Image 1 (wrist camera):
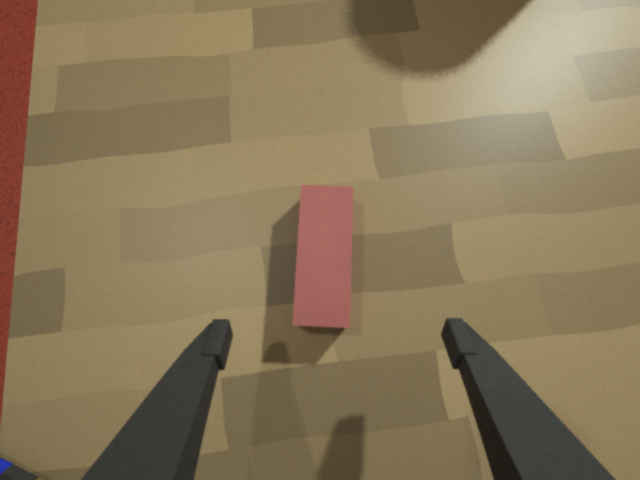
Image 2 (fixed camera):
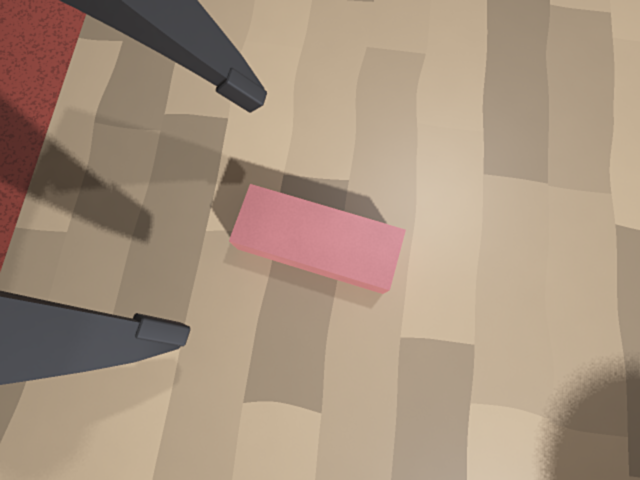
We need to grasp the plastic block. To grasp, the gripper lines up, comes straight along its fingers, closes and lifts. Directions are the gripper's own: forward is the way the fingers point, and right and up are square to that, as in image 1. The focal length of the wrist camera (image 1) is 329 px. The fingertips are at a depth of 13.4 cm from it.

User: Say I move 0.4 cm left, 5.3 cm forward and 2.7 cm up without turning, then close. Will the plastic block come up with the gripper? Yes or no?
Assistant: No

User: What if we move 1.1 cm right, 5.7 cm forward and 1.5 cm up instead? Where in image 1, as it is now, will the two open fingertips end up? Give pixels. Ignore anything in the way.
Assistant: (271, 218) and (438, 217)

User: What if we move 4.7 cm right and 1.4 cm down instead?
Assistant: (345, 347) and (545, 346)
